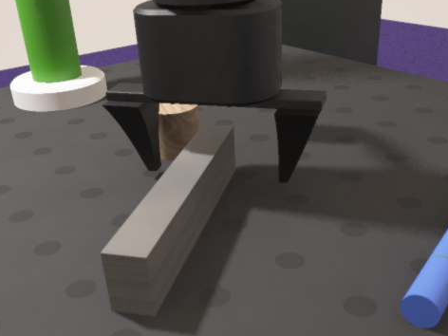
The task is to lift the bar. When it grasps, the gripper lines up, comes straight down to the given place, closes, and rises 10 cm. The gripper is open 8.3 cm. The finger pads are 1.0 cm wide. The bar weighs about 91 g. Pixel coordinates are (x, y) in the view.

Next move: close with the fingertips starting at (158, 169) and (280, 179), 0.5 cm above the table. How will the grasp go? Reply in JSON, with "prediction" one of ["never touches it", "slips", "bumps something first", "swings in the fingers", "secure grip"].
{"prediction": "secure grip"}
